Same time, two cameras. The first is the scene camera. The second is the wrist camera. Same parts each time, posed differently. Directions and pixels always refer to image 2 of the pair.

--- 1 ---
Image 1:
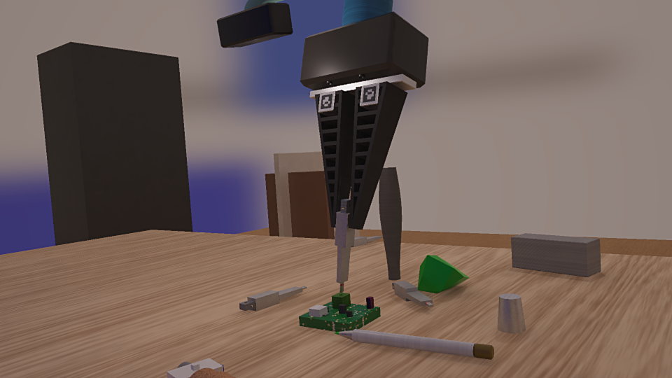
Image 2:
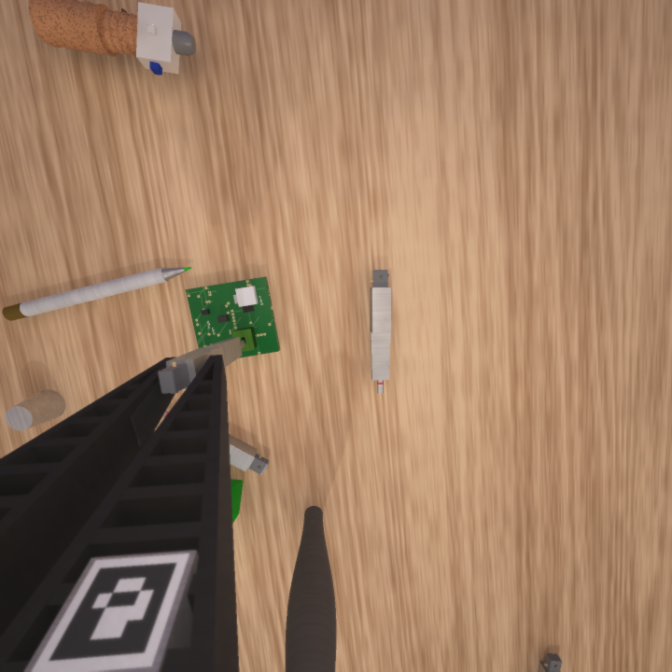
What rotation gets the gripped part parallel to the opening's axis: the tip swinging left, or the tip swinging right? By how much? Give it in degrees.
9 deg left

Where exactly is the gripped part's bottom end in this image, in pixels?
(243, 343)

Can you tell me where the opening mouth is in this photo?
(243, 340)

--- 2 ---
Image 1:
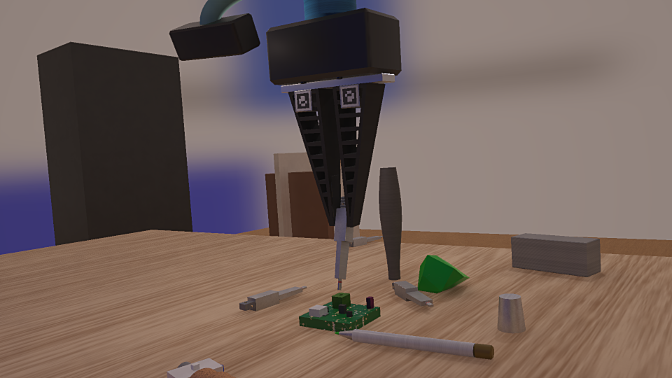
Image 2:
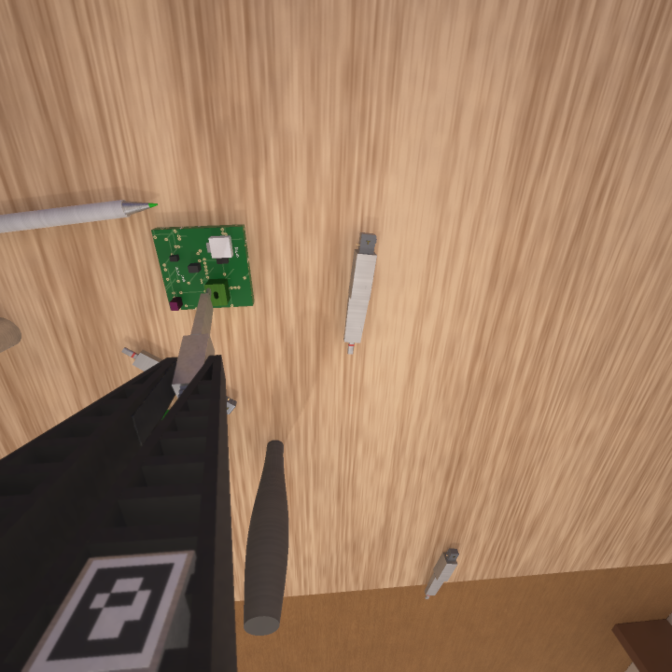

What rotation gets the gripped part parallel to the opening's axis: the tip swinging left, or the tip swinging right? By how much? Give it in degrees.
3 deg right

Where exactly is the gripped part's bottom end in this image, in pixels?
(209, 290)

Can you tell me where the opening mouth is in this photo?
(216, 295)

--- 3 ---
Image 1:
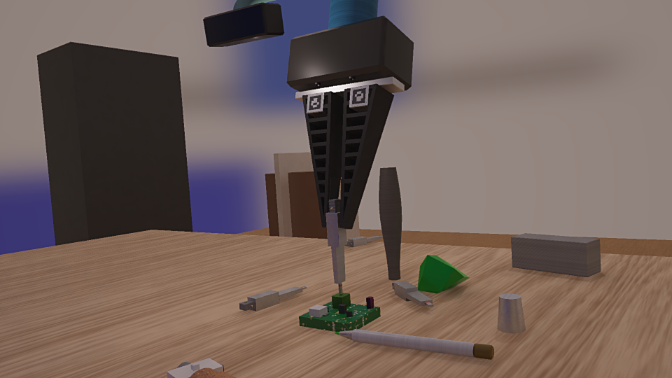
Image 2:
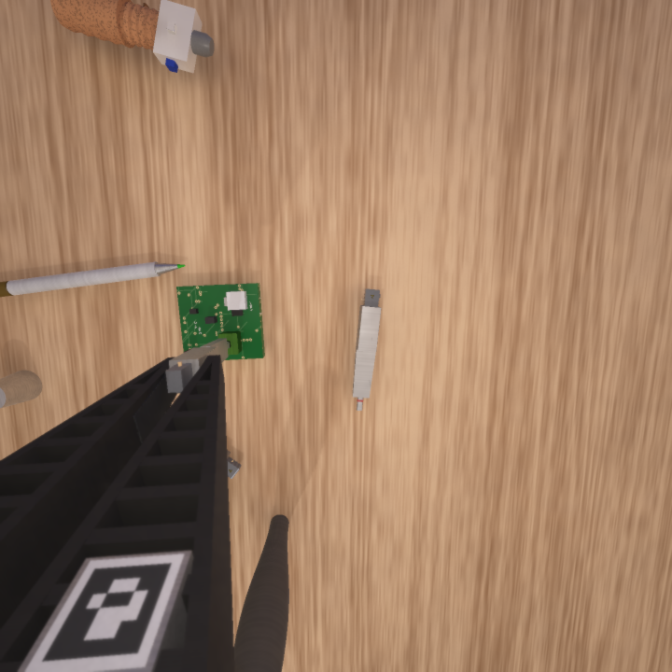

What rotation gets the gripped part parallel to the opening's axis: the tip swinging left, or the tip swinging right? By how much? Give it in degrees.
0 deg

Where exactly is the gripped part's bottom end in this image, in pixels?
(227, 344)

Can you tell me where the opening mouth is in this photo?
(228, 344)
